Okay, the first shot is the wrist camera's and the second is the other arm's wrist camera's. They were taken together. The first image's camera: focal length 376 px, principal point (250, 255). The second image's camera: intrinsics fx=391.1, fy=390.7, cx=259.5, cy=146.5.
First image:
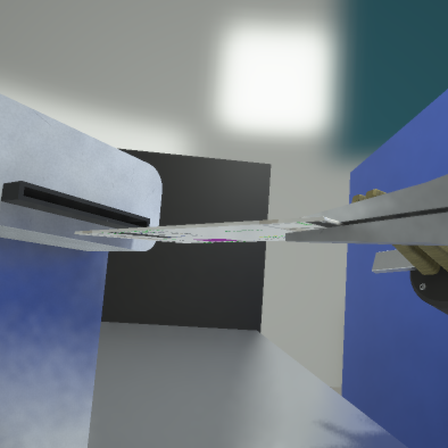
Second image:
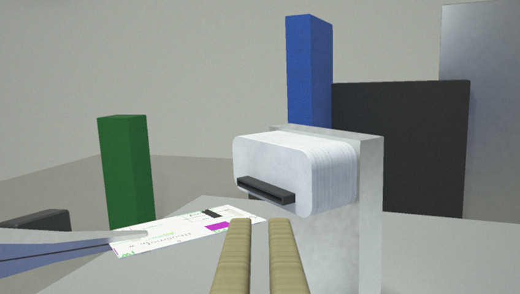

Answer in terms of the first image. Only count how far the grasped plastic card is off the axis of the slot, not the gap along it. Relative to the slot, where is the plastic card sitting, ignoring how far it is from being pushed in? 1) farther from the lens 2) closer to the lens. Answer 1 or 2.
1

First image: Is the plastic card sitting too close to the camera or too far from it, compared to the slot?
Too far

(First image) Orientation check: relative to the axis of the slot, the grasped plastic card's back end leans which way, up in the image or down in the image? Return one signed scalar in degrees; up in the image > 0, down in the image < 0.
+1

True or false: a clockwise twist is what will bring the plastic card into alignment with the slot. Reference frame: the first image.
True

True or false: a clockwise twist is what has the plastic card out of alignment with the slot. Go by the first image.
False

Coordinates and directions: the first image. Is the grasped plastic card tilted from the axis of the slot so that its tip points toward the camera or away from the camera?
Away
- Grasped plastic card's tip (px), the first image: (138, 238)
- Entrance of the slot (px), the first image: (95, 210)
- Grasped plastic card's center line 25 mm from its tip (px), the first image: (187, 236)
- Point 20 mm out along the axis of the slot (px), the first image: (132, 207)
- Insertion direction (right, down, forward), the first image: [-0.87, -0.01, 0.49]
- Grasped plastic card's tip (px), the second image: (245, 212)
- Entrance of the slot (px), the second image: (257, 190)
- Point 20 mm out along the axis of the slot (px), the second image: (232, 196)
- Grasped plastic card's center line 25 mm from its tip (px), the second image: (211, 220)
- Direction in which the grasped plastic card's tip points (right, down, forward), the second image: [0.86, -0.13, 0.50]
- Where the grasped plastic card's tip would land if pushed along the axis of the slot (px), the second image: (265, 207)
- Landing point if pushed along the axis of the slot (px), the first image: (110, 238)
